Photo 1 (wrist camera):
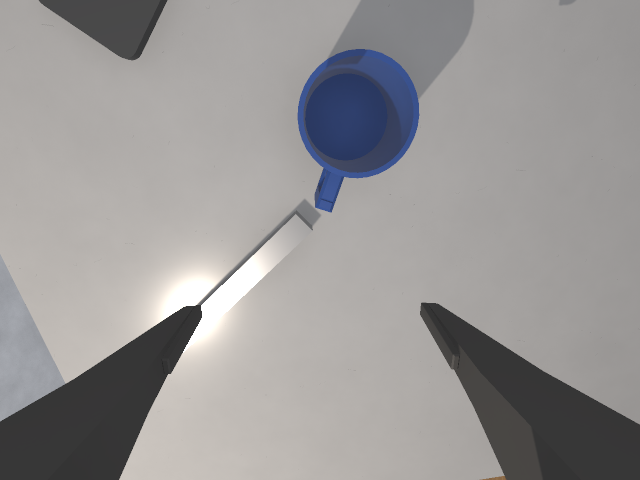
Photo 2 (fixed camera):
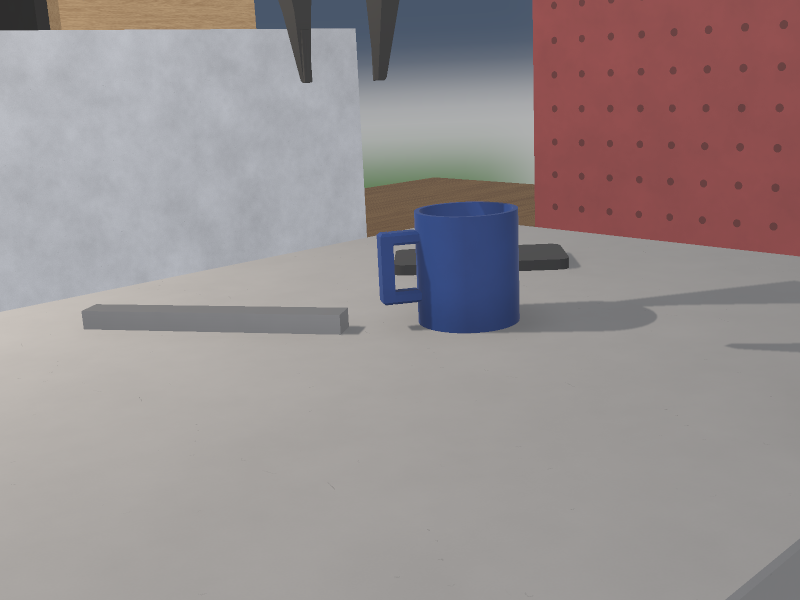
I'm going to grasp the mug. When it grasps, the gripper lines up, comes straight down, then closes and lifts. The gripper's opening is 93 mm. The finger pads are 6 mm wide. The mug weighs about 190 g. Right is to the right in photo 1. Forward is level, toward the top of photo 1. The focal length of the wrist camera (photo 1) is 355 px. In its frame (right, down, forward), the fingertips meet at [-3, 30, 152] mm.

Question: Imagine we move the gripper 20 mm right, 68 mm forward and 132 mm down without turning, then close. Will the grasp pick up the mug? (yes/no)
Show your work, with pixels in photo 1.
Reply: Open fingertips: [273, 133] and [402, 133]
Their height above the table: 42 mm
Way in: clear.
The fingers overlap it by 40 mm from their tips.
Width at the pads: 70 mm
Once gripped, the pads press on it about 20° from head-on.
Weight: about 190 g
Center of mass: [347, 126], 5 mm horizontally from the middle of where it's gripped
The pads can hold that.
Answer: yes

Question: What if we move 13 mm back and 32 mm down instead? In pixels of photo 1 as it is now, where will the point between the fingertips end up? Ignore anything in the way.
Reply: [312, 302]

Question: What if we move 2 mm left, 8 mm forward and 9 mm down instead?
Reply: [307, 284]
